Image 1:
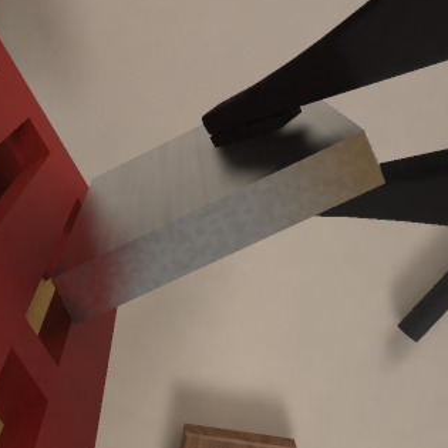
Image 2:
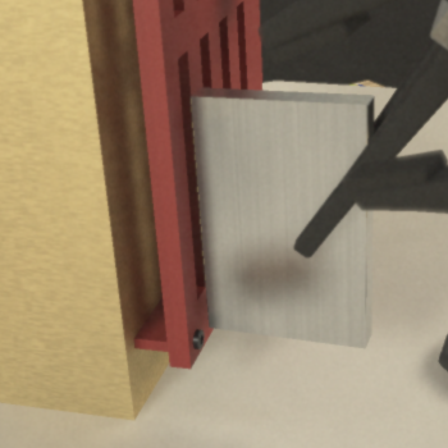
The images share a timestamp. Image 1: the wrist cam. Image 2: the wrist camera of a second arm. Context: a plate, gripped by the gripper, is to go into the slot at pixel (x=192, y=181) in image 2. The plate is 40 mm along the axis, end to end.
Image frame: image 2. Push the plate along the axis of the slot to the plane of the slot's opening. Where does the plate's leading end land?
[196, 213]
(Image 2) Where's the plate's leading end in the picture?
[204, 213]
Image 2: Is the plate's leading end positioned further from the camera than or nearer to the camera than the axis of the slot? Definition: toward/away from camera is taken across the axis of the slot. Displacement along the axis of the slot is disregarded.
further
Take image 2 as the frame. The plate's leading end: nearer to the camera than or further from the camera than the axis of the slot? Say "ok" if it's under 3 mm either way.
further
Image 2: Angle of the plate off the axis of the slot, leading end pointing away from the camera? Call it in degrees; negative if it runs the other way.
3
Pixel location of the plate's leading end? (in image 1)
[85, 237]
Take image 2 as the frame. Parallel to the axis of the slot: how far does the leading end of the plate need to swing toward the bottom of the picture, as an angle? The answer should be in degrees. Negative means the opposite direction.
1
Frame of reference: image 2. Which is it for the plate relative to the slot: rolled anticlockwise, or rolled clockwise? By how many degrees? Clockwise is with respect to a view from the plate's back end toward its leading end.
0 degrees
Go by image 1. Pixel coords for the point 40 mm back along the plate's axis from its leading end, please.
[328, 120]
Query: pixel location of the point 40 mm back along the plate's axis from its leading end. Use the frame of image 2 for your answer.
[367, 228]
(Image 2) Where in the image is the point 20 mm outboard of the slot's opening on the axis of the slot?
[274, 186]
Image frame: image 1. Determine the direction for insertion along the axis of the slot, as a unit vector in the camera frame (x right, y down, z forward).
[-0.86, 0.46, 0.21]
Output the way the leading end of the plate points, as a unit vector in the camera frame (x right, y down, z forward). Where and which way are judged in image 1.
[-0.89, 0.41, 0.19]
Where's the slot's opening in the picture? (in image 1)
[69, 264]
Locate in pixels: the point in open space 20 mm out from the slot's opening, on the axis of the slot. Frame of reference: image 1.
[189, 196]
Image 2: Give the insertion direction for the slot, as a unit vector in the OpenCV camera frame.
[-0.95, -0.09, 0.30]
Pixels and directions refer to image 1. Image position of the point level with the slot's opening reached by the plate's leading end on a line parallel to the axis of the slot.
[73, 244]
